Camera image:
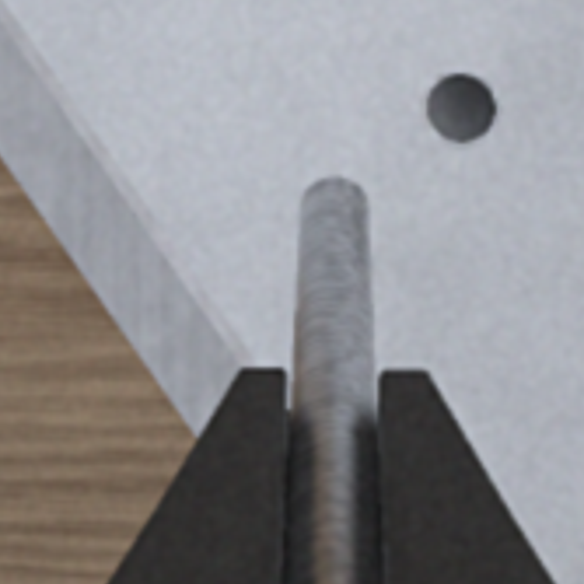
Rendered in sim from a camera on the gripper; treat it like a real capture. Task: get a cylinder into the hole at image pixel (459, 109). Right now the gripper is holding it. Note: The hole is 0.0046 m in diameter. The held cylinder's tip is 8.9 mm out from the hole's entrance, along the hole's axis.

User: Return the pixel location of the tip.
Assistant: (334, 206)
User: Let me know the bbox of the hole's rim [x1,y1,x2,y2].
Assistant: [425, 74, 495, 143]
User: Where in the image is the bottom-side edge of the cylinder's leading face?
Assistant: (334, 238)
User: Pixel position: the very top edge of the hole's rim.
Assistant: (460, 74)
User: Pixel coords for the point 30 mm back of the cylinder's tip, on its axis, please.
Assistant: (332, 478)
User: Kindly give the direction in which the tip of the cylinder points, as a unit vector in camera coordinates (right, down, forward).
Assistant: [0.04, -0.40, 0.92]
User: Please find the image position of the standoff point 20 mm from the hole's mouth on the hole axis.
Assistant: (397, 173)
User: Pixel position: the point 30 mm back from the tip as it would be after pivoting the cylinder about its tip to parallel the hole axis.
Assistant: (181, 353)
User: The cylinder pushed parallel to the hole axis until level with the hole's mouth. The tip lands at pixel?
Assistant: (366, 176)
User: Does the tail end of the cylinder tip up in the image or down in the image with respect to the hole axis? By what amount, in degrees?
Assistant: Down, 11°
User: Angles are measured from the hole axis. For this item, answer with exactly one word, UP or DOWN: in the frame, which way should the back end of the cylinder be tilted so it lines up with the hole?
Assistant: UP
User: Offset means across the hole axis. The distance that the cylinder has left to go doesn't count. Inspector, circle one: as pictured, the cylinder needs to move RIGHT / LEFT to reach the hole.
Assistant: Right
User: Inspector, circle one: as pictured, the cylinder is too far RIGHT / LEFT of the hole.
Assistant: Left
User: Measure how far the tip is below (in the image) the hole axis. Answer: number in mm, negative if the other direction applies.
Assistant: +4.9
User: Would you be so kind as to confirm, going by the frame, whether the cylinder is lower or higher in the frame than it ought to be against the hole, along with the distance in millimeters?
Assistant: Lower, 4.9 mm
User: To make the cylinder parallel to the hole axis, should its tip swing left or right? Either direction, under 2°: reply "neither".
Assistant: Right
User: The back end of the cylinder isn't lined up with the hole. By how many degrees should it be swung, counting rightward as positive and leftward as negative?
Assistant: -13°
